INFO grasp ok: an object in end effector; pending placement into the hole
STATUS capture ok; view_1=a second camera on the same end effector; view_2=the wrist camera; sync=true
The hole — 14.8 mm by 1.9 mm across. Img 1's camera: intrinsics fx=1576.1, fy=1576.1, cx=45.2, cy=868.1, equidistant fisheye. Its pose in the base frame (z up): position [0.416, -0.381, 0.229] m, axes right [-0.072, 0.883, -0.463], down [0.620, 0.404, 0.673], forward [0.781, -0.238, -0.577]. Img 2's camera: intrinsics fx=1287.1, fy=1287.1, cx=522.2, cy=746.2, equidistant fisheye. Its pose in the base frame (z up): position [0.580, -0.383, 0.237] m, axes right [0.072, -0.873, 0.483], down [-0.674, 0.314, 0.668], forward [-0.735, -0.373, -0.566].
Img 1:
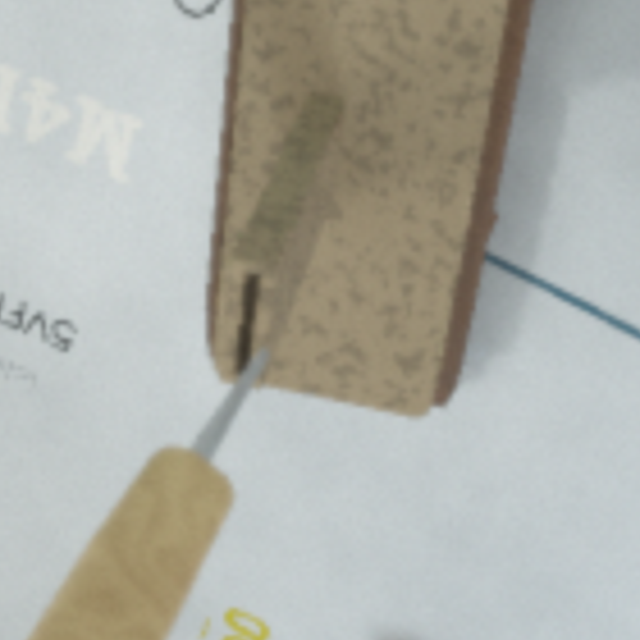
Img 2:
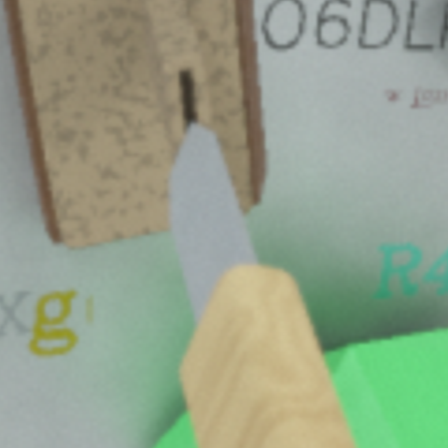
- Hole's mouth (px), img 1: (246, 325)
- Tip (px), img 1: (246, 373)
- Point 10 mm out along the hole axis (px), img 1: (229, 364)
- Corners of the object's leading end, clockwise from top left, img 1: (262, 347), (266, 349), (229, 398), (226, 396)
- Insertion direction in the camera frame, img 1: [0.29, -0.73, 0.62]
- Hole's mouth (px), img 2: (190, 118)
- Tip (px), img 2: (182, 148)
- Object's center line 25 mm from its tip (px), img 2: (212, 248)
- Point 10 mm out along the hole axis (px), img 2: (198, 141)
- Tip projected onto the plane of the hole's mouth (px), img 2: (175, 121)
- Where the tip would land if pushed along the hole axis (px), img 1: (263, 329)
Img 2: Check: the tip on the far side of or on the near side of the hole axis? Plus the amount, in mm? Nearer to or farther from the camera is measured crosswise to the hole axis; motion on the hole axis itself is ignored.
0 mm
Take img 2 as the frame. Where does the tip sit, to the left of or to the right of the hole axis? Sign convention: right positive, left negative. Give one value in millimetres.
-2
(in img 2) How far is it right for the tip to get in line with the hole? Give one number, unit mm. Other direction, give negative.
2
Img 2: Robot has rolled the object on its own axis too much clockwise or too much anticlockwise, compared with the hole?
clockwise
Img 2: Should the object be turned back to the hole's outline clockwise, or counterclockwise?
counterclockwise
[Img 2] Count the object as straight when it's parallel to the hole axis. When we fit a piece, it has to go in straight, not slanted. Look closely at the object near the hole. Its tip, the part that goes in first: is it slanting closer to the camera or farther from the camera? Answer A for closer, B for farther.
A
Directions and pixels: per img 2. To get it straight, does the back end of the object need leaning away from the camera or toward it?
Toward the camera
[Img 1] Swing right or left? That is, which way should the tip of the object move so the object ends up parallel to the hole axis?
Left
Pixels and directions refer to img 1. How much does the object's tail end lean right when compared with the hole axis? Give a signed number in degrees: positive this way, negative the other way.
-3
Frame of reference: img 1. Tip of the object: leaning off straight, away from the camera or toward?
Away
